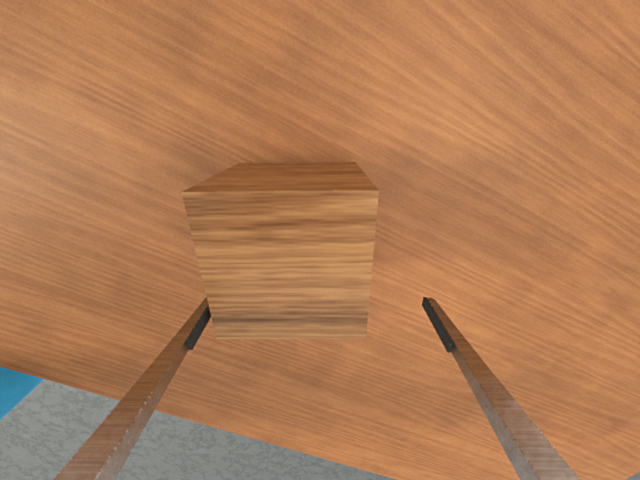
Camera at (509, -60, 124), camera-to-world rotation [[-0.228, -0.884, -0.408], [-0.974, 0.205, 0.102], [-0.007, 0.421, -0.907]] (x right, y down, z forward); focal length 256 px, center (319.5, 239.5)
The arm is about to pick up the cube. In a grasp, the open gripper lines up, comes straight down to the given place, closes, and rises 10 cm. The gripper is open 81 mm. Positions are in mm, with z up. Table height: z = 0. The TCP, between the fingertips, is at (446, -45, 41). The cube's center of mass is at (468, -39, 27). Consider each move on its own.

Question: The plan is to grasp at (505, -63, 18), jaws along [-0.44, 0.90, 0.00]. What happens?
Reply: A finger hits the cube on the way in.

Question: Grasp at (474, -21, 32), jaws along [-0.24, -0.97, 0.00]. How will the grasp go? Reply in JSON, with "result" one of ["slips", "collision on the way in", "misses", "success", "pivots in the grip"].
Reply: {"result": "collision on the way in"}

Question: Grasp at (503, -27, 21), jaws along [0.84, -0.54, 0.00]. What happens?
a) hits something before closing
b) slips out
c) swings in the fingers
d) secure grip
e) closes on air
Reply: b

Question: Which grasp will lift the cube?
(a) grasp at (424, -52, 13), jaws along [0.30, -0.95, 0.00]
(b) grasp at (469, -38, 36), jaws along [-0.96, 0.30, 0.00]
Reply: (b)

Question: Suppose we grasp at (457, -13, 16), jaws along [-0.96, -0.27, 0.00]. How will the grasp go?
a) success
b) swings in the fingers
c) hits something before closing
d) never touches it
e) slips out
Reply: e

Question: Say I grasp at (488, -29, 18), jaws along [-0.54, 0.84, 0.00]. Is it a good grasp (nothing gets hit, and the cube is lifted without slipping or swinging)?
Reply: No
